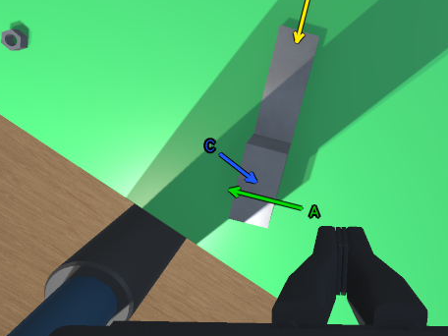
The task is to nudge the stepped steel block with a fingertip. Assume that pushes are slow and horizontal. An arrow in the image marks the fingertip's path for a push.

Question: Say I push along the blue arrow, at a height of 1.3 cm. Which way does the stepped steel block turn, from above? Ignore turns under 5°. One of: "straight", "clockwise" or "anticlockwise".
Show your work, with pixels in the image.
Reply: The push goes from (220, 154) to (255, 181).
In the image, it goes mostly right.
The center of mass is at (267, 154).
The push's line passes below the center of mass.
Pushing right, below the center of mass, turns it counterclockwise.
Answer: anticlockwise
